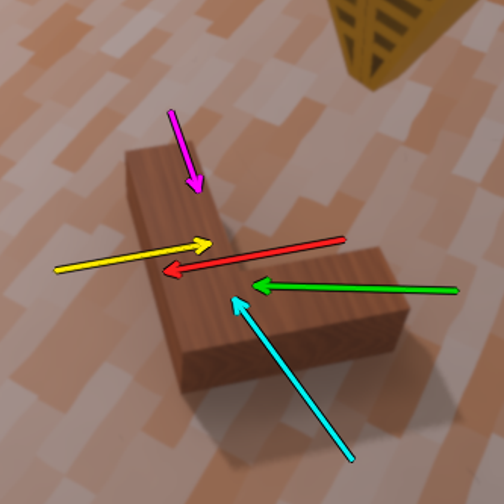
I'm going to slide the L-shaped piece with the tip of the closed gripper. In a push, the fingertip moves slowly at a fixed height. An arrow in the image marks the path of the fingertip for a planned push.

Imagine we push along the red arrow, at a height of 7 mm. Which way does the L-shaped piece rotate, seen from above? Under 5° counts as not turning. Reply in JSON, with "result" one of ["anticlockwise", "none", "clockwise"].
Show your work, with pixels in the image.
The push goes from (343, 239) to (166, 271).
In the image, it goes mostly left.
The center of mass is at (231, 276). Projected to the push's height, it's at (230, 286).
The push's line passes above the center of mass.
Pushing left, above the center of mass, turns it counterclockwise.
Answer: {"result": "anticlockwise"}
